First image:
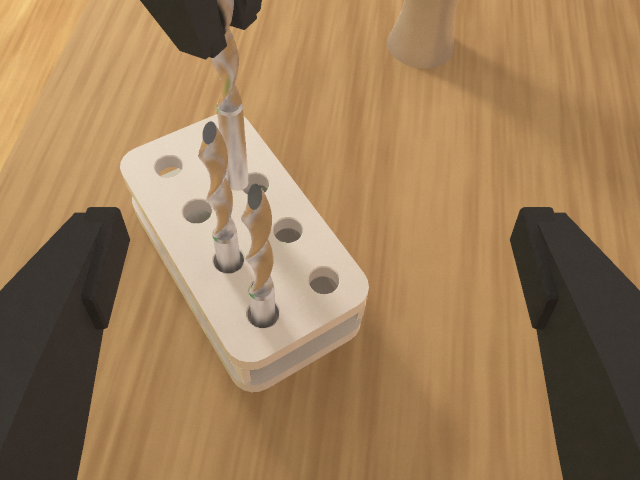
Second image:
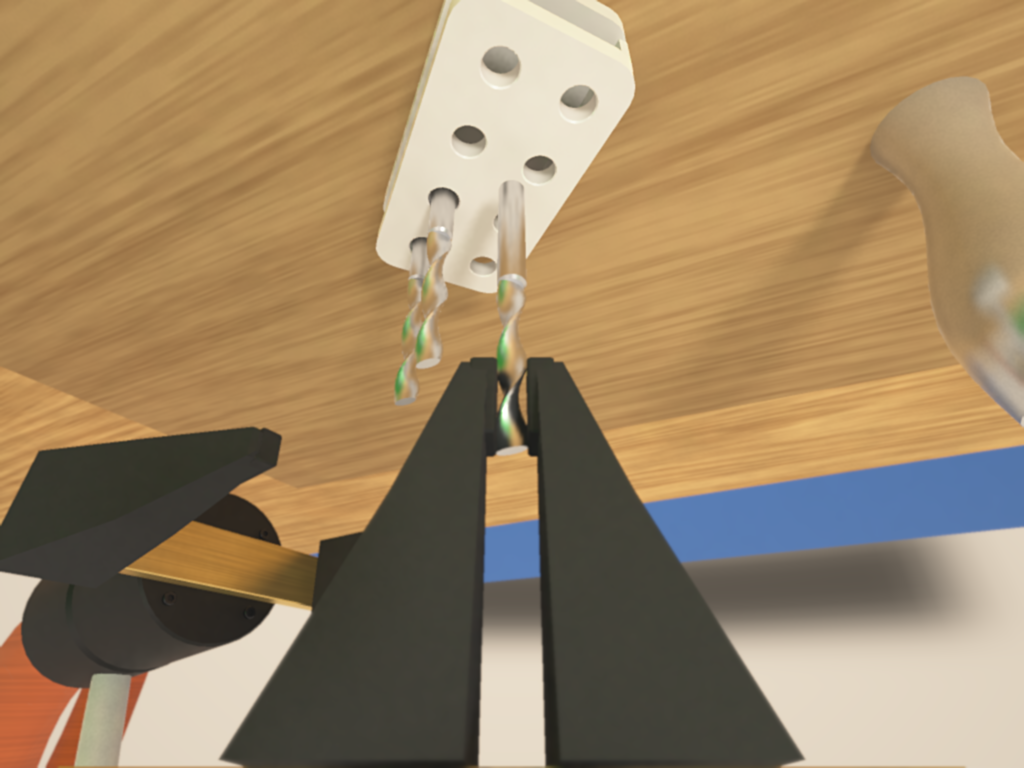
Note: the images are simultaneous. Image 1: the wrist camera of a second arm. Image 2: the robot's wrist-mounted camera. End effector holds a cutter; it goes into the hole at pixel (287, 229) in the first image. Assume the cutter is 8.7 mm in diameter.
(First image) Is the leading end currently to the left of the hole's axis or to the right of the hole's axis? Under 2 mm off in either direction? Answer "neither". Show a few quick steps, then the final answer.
Leading end at (237, 183), hole at (287, 229)
Gap along the axis ≈ 10.3 mm
Pushed straight in, it lands at (239, 198)
Its miss has a component of 46.7 px left
Scale that way ≈ 2.55 px/mm
Offset = 46.7 / 2.55 = 18.3 mm
Final answer: left
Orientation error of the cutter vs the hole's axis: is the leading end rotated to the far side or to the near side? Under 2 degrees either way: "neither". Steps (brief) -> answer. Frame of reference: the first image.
If it were straight, the cutter would be seen about 37° from end-on
It's seen about 37° from end-on
Its back end leans 37 - 37 = 0°
Final answer: neither
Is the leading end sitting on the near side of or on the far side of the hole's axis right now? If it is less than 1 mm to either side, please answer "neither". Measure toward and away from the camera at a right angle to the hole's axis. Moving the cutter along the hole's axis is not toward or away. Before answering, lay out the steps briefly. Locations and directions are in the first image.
The first image: leading end at (237, 183), hole at (287, 229)
The second image: leading end at (511, 189), hole at (508, 223)
Let g be the gap along the axis, d the offset away from the first image's camera, and s the offset to the right in the first image
s ≈ -18.3 mm
In the first image it looks 18.0 mm out along the axis: 0.55 g + 0.84 d + 0.06 s = 18.0
In the second image it looks -11.0 mm out along the axis: 0.67 g - 0.46 d + 0.58 s = -11.0
Solving: g = 10.4 mm, d = 15.9 mm
Final answer: far side
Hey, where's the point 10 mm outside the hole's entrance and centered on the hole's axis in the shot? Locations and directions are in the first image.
(288, 215)
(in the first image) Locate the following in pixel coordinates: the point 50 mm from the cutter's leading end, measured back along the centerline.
(227, 87)
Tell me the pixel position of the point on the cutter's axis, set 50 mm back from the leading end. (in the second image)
(511, 307)
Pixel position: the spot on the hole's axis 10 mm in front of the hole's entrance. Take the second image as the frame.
(508, 242)
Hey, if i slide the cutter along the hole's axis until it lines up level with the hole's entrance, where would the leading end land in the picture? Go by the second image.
(511, 169)
